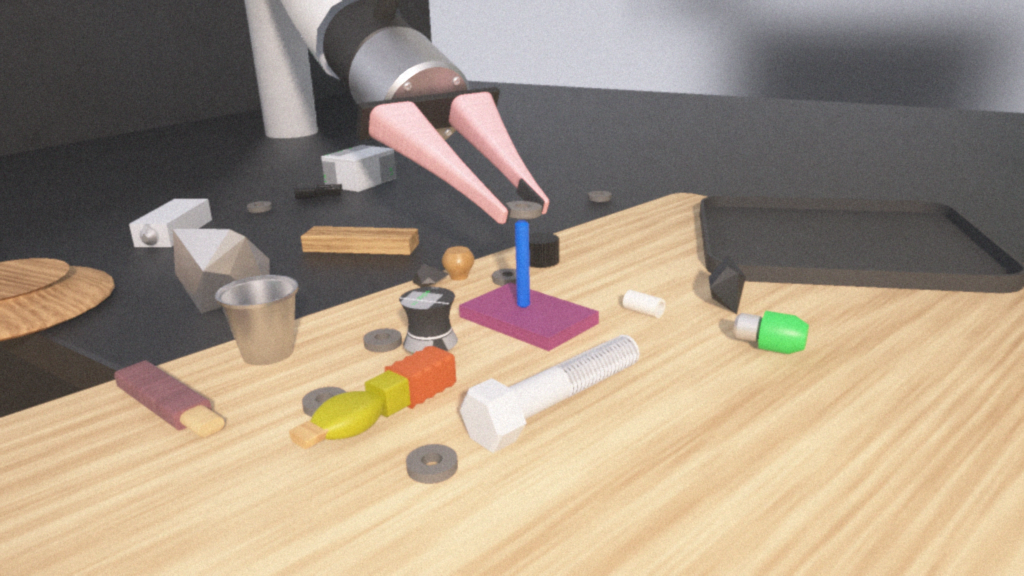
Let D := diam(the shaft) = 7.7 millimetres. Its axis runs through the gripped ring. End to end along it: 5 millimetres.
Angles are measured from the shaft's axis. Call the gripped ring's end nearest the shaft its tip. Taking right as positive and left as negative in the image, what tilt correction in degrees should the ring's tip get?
3.0°

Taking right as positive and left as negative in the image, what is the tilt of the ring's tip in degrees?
-3.0°

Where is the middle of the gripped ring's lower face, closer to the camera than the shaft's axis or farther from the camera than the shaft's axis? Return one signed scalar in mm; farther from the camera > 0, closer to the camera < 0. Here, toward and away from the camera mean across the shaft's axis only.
-0.8

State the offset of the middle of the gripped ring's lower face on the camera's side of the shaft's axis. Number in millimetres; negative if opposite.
0.8
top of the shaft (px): [521, 221]
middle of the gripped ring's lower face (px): [522, 214]
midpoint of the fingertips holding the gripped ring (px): [525, 212]
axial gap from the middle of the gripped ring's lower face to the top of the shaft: 4.3 mm
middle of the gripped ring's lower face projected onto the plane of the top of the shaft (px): [522, 221]
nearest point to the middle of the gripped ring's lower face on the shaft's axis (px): [521, 213]
